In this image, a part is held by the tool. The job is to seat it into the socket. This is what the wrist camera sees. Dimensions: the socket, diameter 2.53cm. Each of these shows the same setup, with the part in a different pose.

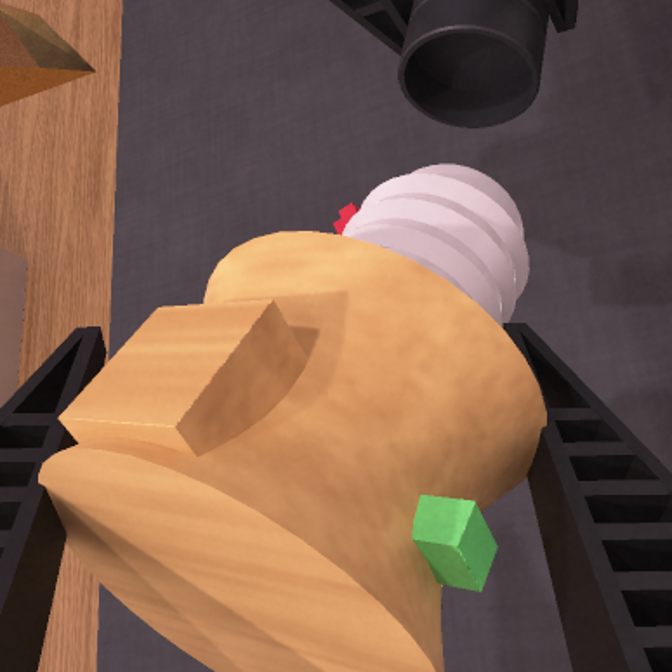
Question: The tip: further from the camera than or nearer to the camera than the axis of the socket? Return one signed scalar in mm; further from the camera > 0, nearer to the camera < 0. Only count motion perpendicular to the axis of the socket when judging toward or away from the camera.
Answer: 0.3

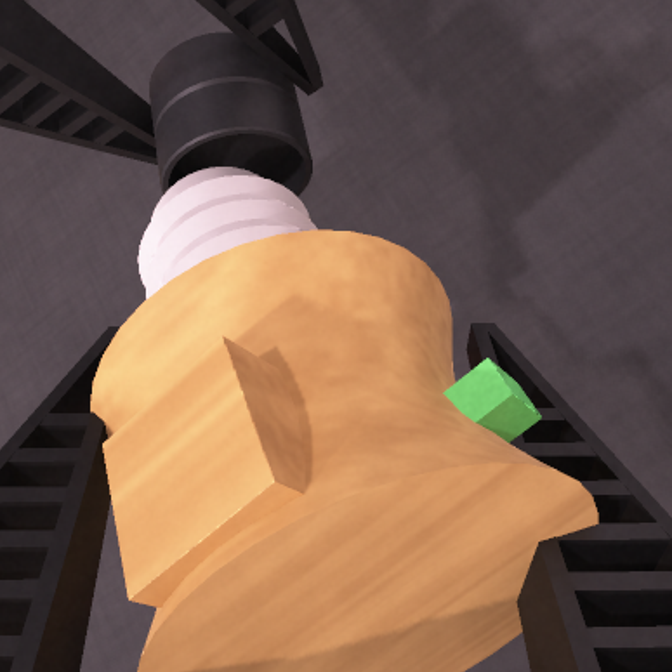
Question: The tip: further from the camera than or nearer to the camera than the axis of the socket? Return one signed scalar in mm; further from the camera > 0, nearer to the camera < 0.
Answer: 3.8

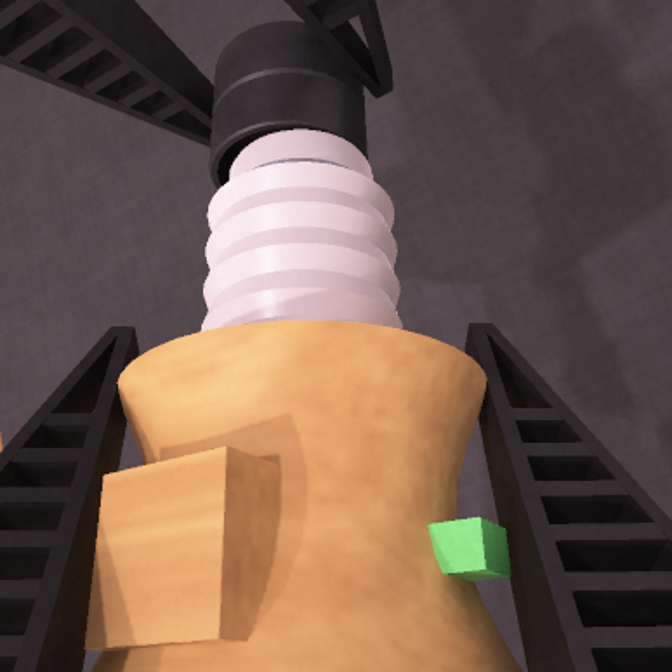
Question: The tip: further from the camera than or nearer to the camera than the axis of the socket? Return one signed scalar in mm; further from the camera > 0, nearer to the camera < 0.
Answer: -2.1

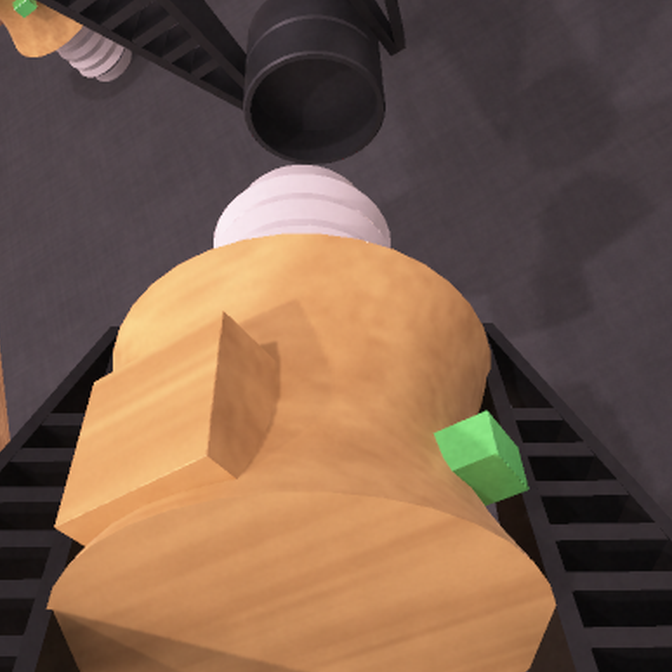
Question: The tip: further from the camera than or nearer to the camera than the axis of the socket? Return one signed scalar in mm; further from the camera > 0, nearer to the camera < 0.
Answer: 5.9
